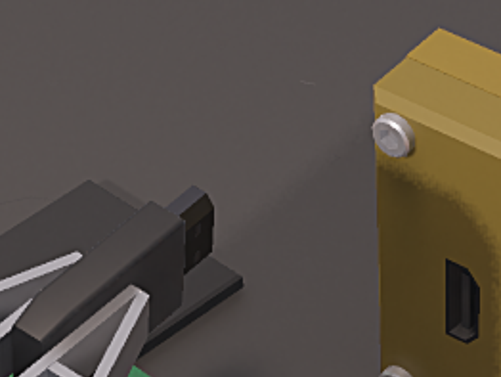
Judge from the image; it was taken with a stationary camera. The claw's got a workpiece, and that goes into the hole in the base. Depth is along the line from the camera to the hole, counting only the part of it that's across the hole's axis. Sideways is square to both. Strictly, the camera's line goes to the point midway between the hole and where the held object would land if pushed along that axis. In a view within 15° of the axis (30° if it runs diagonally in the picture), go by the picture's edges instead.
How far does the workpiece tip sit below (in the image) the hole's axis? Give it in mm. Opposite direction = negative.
-36.8
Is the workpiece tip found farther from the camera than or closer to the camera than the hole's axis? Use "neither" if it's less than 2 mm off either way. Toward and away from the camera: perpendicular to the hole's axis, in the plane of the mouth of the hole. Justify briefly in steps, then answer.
Tip at (203, 222), hole at (462, 304)
Gap along the axis ≈ 11.0 mm
Pushed straight in, it lands at (246, 186)
Its miss has a component of 83.2 px farther from the camera
Scale that way ≈ 3.77 px/mm
Offset = 83.2 / 3.77 = 22.1 mm
=> farther
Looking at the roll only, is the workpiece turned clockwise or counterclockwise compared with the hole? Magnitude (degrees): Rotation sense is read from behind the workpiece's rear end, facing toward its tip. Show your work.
Across its tip, its midline runs from (192, 215) to (214, 228)
Matched to the hole, that would run from (192, 217) to (214, 227)
So it's rolled about 7° clockwise
=> clockwise, 7°
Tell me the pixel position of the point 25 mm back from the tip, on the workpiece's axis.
(101, 308)
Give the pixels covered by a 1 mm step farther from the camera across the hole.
3.9
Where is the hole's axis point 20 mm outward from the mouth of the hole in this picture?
(387, 375)
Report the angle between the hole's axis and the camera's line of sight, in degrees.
52°
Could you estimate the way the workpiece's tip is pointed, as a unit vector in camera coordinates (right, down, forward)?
[0.57, -0.57, 0.60]
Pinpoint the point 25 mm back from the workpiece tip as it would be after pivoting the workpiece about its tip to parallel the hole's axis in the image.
(101, 308)
